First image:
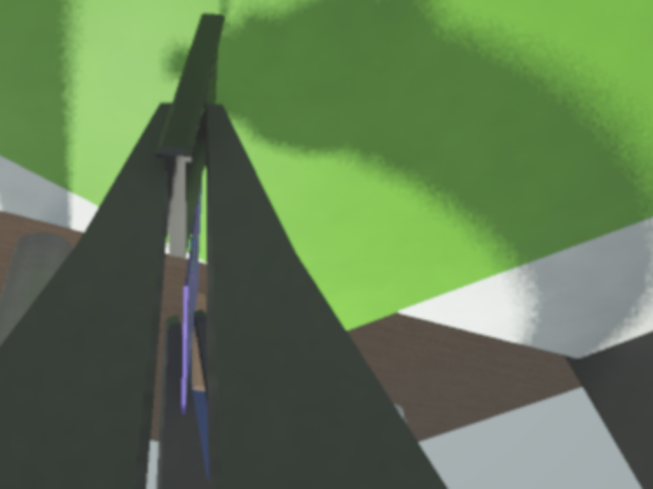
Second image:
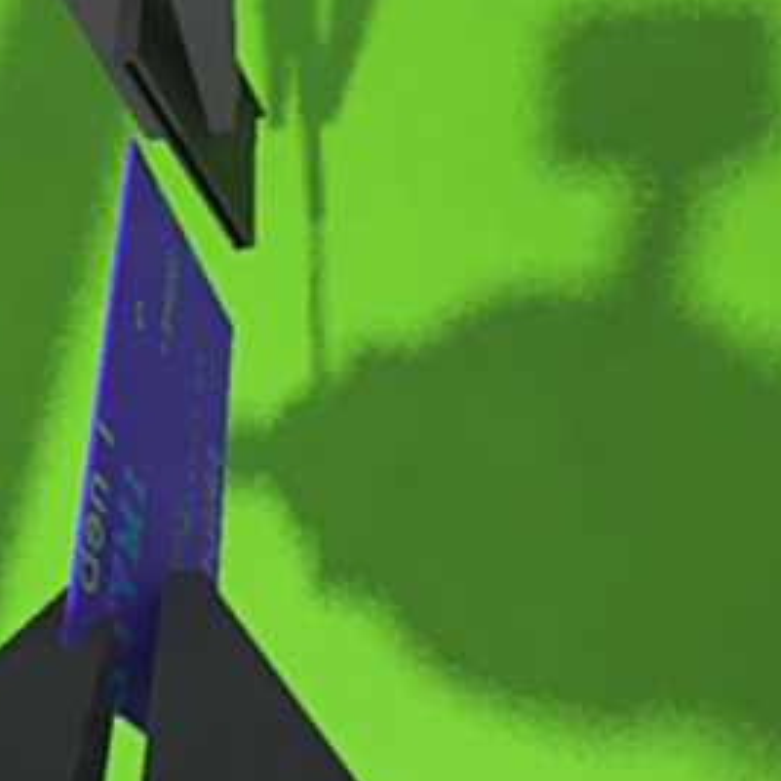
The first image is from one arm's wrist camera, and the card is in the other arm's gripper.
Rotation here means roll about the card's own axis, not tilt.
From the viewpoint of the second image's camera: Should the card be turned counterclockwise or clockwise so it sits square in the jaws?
clockwise

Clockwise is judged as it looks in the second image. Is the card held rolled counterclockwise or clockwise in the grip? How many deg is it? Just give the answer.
19 degrees counterclockwise

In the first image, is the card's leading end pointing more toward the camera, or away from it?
toward

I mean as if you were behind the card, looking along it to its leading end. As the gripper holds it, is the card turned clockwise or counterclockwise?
counterclockwise
